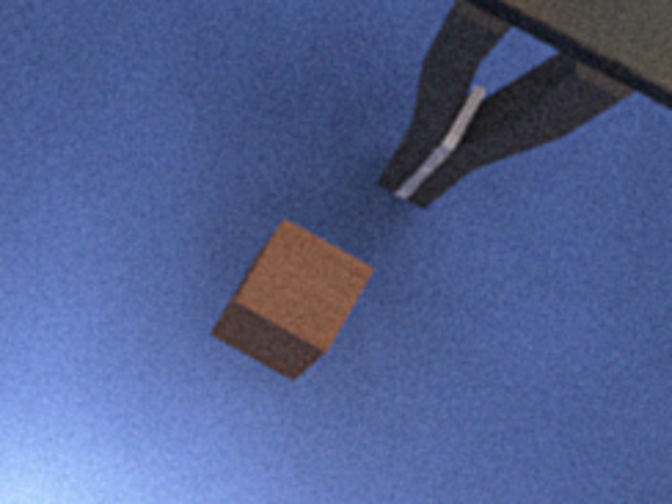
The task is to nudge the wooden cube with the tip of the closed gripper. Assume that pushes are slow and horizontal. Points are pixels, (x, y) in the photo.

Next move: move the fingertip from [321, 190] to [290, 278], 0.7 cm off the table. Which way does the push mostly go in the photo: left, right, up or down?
down

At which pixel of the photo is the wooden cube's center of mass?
[288, 302]

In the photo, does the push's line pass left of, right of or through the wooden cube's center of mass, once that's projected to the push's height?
Through it

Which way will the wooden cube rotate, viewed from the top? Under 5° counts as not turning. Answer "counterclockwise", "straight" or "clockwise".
straight
